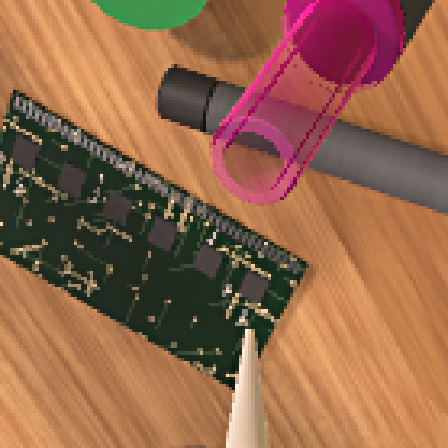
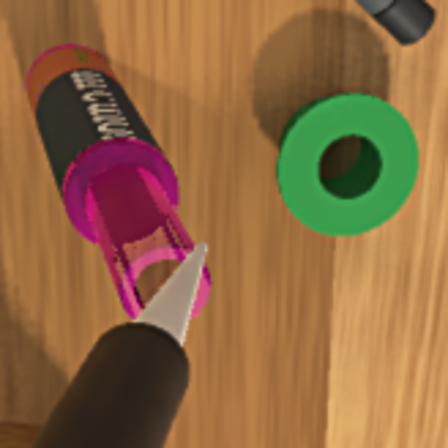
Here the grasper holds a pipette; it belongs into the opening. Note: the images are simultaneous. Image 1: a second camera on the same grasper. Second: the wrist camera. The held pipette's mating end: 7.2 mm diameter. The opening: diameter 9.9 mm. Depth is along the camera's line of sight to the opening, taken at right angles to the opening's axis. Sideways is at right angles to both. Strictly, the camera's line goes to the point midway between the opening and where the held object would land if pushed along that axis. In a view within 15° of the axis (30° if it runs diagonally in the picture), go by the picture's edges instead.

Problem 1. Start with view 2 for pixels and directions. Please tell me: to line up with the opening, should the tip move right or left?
Left
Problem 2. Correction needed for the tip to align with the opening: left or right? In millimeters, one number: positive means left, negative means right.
7.5
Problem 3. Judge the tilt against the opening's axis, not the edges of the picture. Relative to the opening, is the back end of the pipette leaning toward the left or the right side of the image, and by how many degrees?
Toward the left side, 17.2 degrees
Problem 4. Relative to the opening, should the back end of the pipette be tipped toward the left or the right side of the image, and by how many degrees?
Toward the right side, 17.2 degrees
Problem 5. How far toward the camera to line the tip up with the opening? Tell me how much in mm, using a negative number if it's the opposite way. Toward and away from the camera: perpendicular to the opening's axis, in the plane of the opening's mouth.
-14.0
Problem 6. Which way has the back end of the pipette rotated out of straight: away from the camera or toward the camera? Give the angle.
Toward the camera, 11.9°
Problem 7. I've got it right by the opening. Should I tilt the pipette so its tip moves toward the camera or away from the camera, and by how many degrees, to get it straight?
Tip toward the camera, 11.9°
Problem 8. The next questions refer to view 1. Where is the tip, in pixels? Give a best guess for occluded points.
(249, 333)
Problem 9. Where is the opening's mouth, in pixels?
(253, 163)
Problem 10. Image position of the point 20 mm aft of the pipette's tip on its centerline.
(248, 400)
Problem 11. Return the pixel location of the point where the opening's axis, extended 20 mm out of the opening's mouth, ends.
(207, 230)
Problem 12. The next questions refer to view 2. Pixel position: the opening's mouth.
(166, 288)
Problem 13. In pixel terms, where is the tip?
(202, 246)
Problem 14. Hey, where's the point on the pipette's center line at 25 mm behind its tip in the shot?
(169, 311)
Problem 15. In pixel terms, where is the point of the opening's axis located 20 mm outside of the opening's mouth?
(191, 341)
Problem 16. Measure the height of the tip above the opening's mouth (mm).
23.2 mm
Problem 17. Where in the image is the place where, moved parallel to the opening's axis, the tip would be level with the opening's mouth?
(171, 192)
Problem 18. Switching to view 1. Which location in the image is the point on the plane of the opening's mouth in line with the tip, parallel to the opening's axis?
(298, 251)
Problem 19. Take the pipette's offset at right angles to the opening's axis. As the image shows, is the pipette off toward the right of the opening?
Yes
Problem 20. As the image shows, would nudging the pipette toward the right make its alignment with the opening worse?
Yes
